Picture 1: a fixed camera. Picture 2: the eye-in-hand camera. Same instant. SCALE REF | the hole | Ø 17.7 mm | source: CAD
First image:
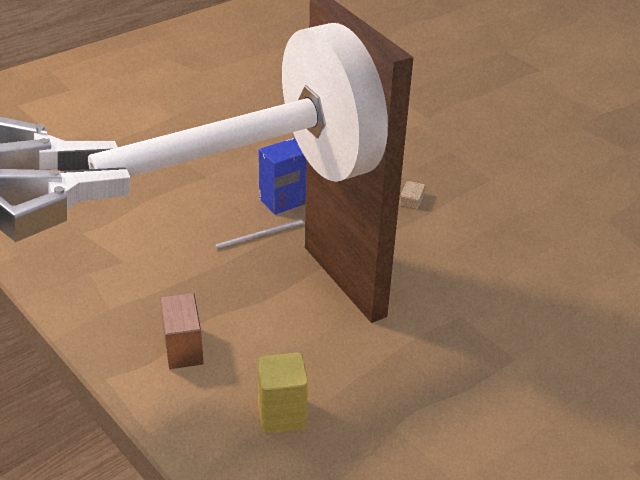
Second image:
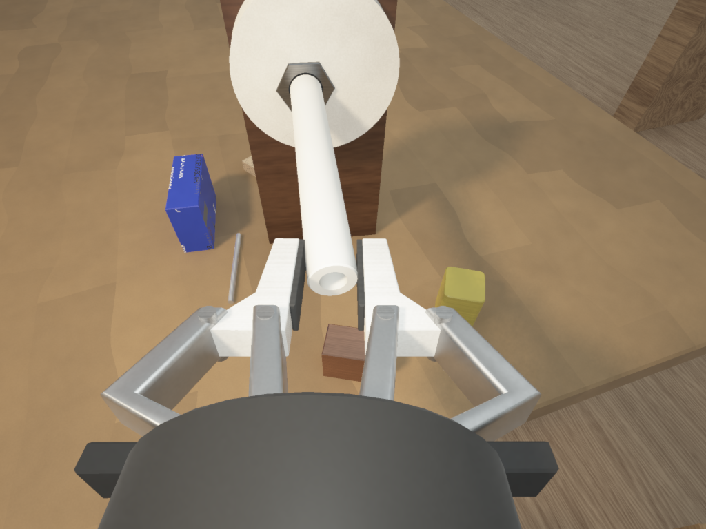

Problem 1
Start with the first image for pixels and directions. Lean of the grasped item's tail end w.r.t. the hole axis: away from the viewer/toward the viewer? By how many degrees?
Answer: 0 deg
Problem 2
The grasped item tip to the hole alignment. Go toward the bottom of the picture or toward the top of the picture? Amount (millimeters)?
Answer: up, 0.1 mm
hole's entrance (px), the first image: (310, 112)
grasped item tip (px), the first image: (310, 112)
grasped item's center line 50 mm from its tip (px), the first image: (229, 134)
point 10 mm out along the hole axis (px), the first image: (294, 116)
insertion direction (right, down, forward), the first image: [0.87, -0.29, 0.41]
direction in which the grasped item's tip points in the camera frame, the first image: [0.87, -0.29, 0.41]
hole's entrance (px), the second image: (305, 90)
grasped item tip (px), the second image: (305, 90)
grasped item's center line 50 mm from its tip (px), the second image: (313, 144)
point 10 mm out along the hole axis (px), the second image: (307, 99)
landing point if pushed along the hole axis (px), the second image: (305, 90)
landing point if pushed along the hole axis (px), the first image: (310, 112)
